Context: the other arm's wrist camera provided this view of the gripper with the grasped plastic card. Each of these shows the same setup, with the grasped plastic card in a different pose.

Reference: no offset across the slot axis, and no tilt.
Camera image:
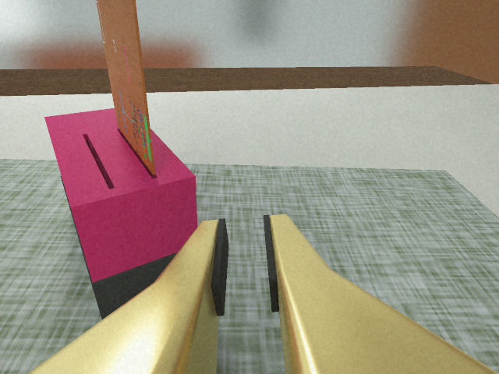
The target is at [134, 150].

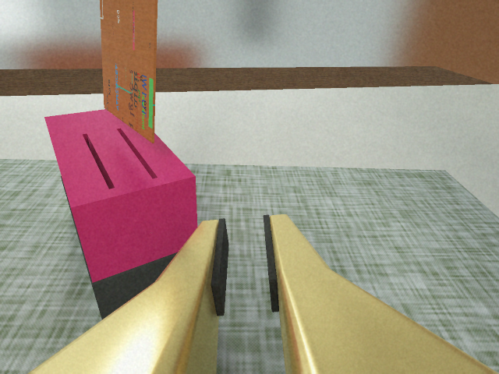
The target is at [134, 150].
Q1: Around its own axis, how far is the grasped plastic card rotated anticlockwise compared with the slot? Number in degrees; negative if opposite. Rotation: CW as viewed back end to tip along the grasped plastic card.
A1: 6

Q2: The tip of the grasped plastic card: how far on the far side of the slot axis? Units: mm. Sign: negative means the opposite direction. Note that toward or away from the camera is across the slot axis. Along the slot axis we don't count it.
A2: 3.4

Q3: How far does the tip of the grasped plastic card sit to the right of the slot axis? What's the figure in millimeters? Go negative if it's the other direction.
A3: -1.8

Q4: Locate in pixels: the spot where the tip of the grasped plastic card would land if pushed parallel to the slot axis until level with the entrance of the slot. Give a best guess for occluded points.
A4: [129, 147]

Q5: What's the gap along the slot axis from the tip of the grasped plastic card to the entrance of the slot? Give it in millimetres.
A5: 11.2 mm

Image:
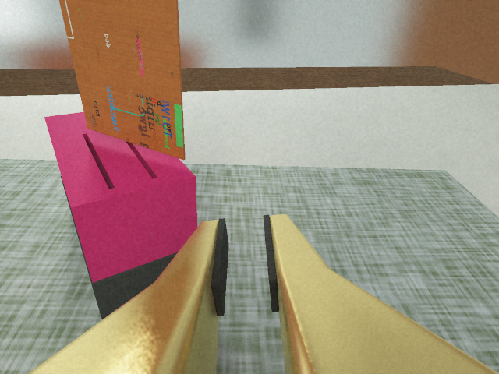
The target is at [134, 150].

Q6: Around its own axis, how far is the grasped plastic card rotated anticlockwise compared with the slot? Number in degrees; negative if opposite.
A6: 31

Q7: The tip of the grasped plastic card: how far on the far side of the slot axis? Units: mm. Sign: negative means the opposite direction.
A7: 0.0

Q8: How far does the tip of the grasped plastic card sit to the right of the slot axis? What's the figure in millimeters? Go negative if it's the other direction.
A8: 0.0

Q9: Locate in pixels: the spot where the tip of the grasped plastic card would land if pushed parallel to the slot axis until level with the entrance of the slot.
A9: [134, 150]

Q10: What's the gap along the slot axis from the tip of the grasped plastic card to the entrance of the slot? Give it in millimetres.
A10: 3.3 mm

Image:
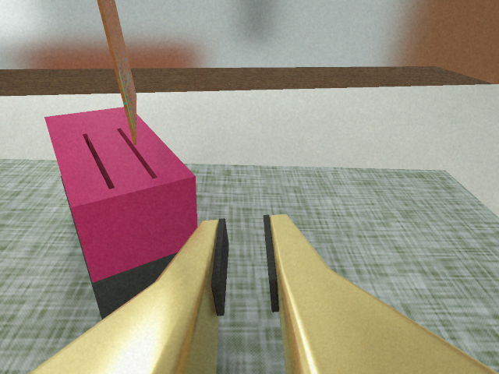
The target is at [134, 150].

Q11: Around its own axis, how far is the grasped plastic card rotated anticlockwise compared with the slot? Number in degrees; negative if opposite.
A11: -16

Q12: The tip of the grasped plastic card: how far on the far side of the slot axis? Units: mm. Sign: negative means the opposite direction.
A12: -6.5

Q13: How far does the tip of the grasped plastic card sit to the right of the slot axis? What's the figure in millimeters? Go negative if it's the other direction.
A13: 2.3

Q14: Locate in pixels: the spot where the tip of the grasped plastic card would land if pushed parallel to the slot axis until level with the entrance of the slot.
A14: [140, 155]

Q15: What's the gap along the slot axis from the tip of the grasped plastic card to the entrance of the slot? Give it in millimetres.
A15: 17.5 mm
